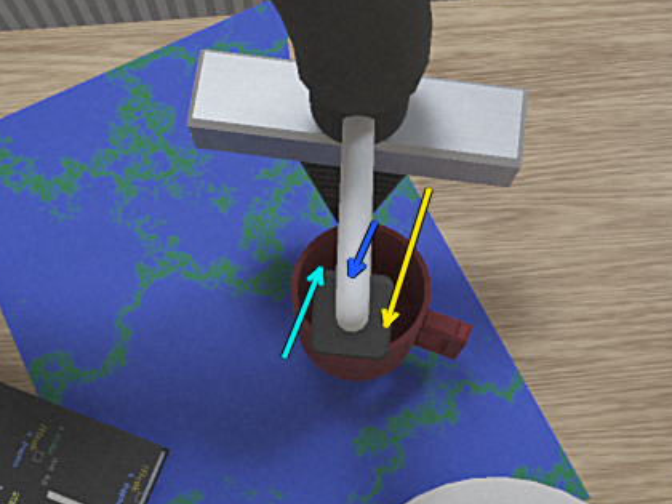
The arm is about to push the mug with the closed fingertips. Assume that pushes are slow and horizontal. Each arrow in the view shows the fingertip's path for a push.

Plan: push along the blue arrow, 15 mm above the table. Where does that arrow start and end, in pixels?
From [374, 223] to [351, 274]

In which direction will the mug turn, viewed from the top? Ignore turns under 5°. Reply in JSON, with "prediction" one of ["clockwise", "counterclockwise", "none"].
{"prediction": "counterclockwise"}
